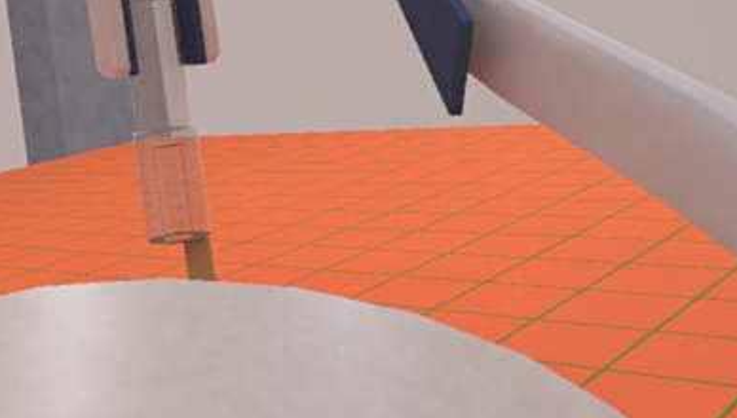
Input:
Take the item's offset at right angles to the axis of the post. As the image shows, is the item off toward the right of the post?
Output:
No
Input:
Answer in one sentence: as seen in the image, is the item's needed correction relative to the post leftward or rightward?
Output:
Its needed correction is rightward.
